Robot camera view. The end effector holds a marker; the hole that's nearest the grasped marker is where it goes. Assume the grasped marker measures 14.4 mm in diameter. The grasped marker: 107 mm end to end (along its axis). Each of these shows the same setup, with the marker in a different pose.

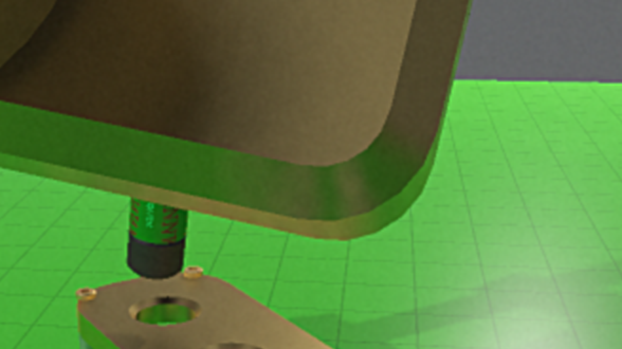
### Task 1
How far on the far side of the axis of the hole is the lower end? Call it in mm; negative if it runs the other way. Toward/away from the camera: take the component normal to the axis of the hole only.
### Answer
0.9
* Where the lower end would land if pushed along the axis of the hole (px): (156, 309)

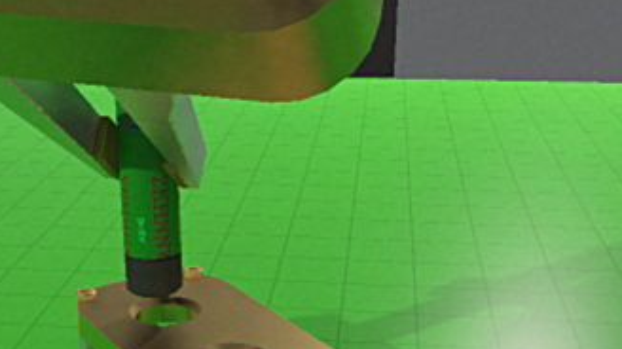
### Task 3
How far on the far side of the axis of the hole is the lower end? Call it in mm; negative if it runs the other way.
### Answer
-0.1
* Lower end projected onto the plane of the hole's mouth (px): (155, 310)

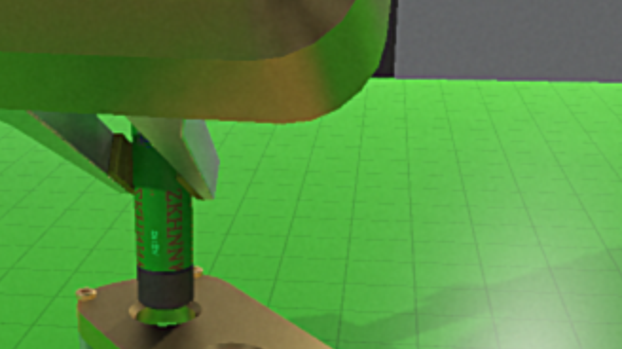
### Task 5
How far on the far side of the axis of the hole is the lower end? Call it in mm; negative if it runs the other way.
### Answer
-0.1
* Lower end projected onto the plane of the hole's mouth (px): (166, 310)

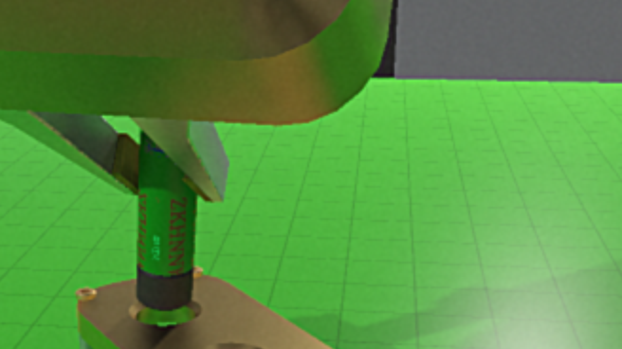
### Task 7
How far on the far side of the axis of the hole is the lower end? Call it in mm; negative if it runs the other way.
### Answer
0.5
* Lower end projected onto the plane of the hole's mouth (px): (164, 309)

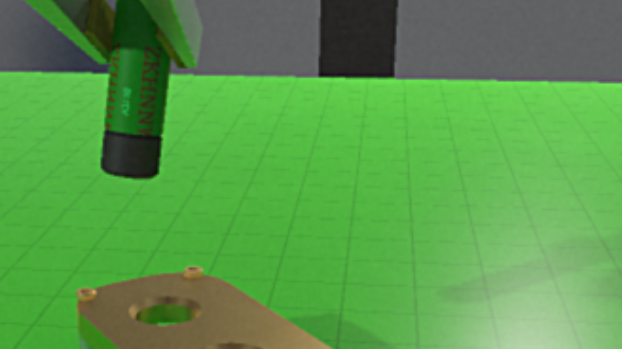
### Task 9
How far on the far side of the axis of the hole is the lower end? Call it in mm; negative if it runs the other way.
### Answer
2.7
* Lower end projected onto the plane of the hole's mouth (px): (135, 307)

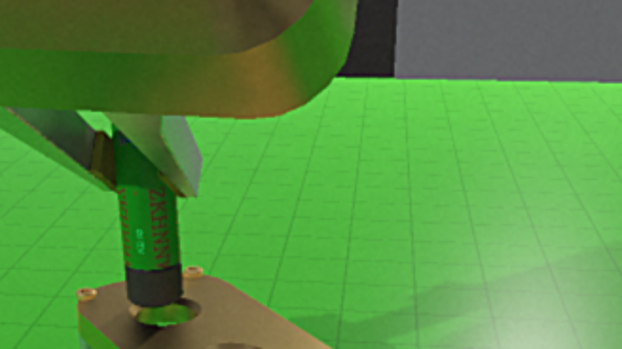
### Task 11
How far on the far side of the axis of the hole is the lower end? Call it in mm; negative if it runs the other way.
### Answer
1.0
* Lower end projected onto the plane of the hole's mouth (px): (156, 309)

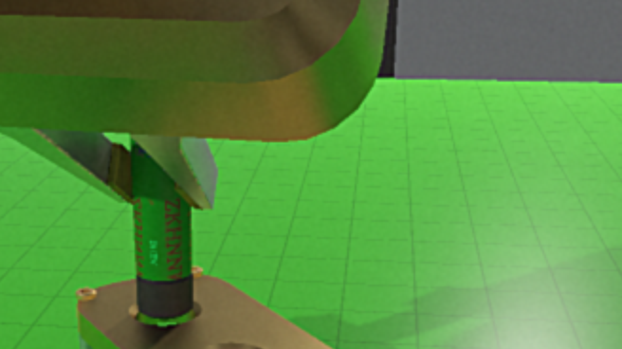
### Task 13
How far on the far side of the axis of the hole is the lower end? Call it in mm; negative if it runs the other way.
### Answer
0.0
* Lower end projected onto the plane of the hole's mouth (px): (165, 310)

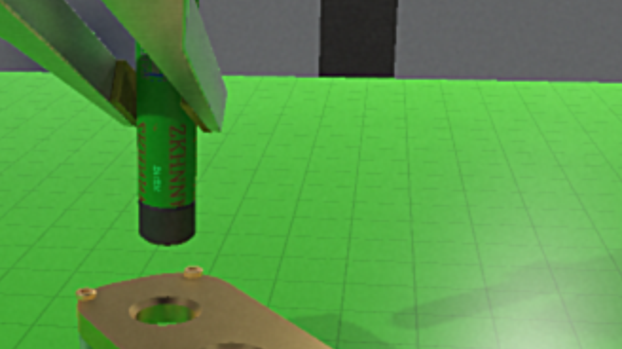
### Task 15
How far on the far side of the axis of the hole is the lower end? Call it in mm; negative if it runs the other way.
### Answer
2.6
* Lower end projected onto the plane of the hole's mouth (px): (169, 306)
